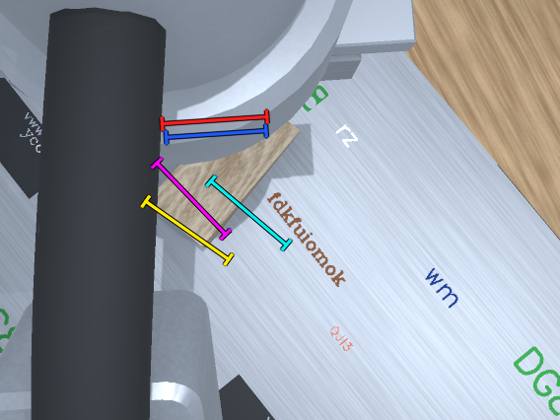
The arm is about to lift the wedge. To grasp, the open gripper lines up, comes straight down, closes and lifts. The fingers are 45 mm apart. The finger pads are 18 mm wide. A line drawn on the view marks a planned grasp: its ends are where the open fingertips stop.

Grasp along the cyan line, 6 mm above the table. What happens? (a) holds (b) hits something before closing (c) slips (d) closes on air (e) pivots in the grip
b
